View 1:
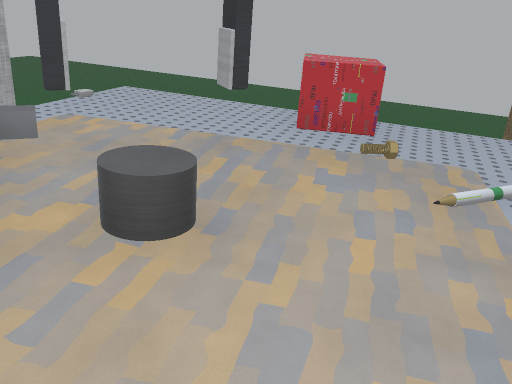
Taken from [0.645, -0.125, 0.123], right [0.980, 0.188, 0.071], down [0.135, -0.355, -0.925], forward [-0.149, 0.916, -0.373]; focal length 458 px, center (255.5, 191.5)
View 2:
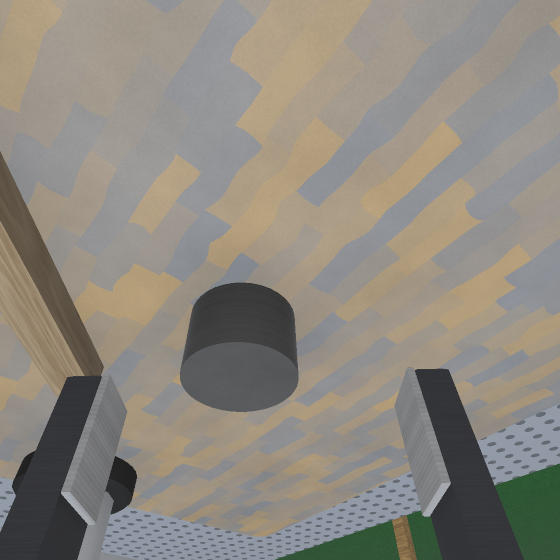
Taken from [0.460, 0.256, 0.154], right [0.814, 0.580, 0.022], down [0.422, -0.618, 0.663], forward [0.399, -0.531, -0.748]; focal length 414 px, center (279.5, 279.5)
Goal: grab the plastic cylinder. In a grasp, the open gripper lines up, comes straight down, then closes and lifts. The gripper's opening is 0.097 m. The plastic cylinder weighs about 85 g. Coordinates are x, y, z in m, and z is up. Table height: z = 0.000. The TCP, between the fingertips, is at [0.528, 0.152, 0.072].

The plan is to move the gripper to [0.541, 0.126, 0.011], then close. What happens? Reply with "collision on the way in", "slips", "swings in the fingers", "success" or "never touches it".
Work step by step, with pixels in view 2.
Open fingertips: [157, 320] and [350, 316]
Their height above the table: 0.011 m
Way in: clear.
The fingers overlap it by 0.028 m from their tips.
Width at the pads: 0.055 m
Once gripped, the pads press on it about 5° from head-on.
Weight: about 85 g
Center of mass: [241, 348], 0.013 m horizontally from the middle of where it's gripped
The pads can hold that.
Answer: success

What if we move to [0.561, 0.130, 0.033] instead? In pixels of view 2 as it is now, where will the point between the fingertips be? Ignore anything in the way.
[293, 363]

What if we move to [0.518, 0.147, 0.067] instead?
[227, 377]

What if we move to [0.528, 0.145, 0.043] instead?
[251, 337]

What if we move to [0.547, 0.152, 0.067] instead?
[304, 394]

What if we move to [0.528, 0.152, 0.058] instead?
[260, 357]

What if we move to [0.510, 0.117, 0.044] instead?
[181, 359]

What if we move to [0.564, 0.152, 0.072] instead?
[340, 420]
